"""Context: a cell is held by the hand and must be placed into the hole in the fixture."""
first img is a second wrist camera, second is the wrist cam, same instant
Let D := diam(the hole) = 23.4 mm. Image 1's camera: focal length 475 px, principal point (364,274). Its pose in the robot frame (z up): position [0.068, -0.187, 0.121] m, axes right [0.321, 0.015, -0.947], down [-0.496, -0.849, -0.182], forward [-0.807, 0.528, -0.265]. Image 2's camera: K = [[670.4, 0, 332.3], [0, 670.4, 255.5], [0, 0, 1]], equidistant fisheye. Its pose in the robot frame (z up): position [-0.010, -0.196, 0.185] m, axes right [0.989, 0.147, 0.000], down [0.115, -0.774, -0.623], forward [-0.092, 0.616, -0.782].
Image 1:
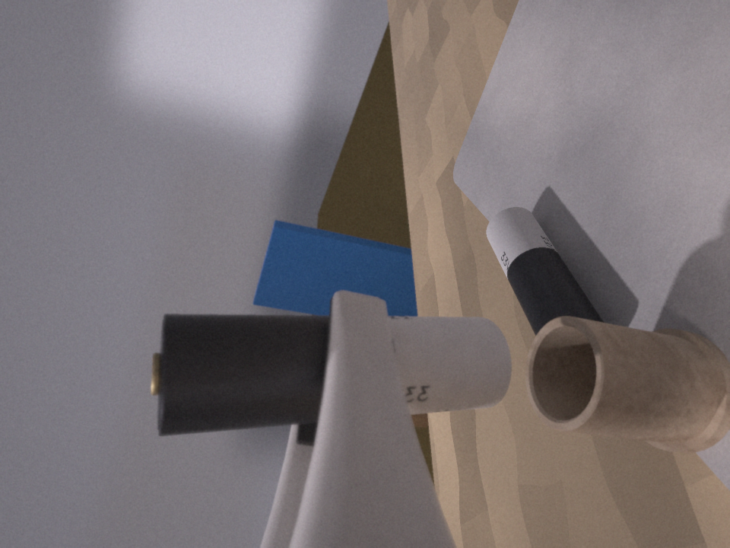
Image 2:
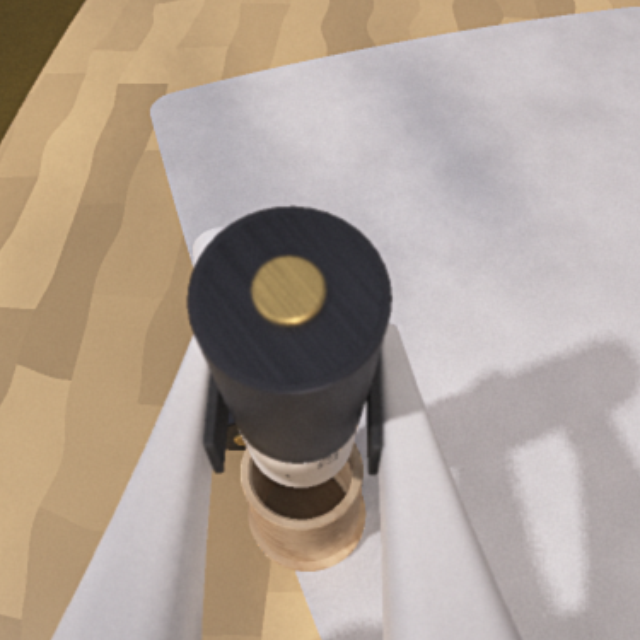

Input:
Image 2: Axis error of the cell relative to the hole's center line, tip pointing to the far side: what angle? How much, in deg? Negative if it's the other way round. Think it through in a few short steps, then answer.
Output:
Tip at (300,435)
50 mm back along its center line: (293,356)
If it were straight, that would be at (285,289)
The difference has a component of 63.2 px to the near side
At about 6.35 px/mm, that's 63.2 / 6.35 = 10.0 mm
Its back end leans asin(10.0 / 50) = 12° that way, so its tip points to the far side
Final answer: 12

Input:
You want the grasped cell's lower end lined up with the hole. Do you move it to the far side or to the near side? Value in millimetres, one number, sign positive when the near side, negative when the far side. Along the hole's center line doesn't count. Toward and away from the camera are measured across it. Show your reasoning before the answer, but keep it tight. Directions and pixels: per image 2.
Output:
Image 2: tip at (300,435), hole at (301,470)
Image 1: tip at (482,361), hole at (559,371)
Let g be the gap along the axis, d the offset away from image 2's camera, and s the offset to the right in image 2
s ≈ 0.6 mm
In image 2 it looks 6.9 mm out along the axis: 0.35 g + 0.94 d - 0.01 s = 6.9
In image 1 it looks 16.9 mm out along the axis: 0.78 g + 0.41 d - 0.48 s = 16.9
Solving: g = 22.6 mm, d = -1.1 mm
Final answer: -1.1

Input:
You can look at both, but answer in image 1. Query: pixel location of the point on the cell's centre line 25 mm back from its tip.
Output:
(387,365)

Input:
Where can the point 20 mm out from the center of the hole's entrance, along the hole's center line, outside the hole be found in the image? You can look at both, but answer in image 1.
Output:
(489,361)

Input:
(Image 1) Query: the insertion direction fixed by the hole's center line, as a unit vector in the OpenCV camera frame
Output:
[0.95, 0.18, 0.27]

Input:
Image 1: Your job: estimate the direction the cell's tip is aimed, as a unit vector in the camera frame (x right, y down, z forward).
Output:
[0.91, 0.05, 0.41]

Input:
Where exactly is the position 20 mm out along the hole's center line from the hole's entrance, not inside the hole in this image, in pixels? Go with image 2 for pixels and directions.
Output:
(297,436)

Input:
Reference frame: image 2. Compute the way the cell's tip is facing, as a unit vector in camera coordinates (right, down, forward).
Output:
[-0.03, 0.46, 0.89]

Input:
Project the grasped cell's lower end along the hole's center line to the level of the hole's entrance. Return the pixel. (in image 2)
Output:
(304,474)

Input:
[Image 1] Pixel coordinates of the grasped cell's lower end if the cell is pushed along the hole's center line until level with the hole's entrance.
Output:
(562,373)
